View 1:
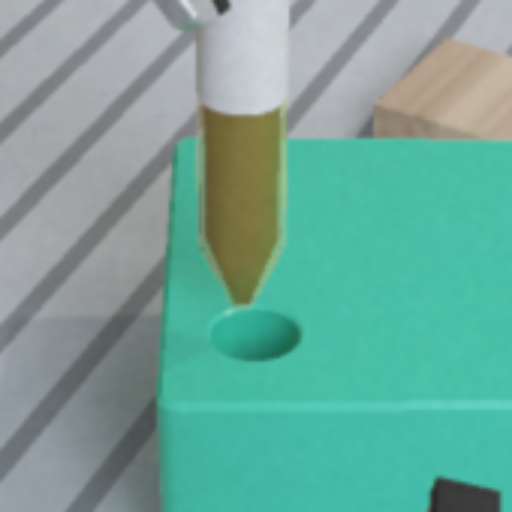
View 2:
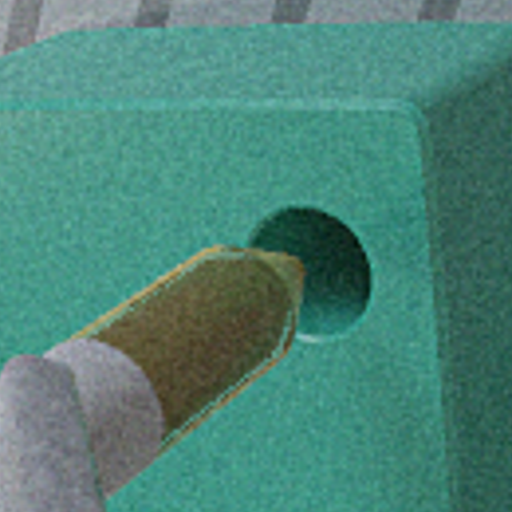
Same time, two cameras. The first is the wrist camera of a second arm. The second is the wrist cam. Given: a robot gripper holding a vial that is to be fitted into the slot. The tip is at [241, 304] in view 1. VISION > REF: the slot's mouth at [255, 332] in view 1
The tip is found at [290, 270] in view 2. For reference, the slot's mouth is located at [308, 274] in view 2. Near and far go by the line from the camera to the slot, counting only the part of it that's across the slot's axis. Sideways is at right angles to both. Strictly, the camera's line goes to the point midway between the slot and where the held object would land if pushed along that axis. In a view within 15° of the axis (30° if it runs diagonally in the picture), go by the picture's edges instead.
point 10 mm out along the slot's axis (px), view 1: [254, 277]
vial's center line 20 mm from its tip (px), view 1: [241, 187]
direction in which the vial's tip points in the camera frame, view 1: [-0.07, 0.80, 0.60]
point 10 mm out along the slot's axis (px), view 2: [263, 306]
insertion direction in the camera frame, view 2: [0.57, -0.39, 0.73]
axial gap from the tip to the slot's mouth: 7.2 mm
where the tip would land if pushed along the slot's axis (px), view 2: [322, 248]
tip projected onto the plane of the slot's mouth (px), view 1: [242, 343]
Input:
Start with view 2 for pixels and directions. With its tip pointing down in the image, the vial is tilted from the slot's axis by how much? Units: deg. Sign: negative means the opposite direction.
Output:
-1
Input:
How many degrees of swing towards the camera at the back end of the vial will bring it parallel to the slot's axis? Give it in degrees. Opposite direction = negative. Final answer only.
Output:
+1
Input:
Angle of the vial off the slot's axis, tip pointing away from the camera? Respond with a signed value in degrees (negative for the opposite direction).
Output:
-1
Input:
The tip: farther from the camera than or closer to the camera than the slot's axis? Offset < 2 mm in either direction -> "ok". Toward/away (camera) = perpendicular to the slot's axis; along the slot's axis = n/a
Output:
closer
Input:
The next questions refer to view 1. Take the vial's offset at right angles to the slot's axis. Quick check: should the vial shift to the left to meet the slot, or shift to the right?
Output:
It should shift to the right.
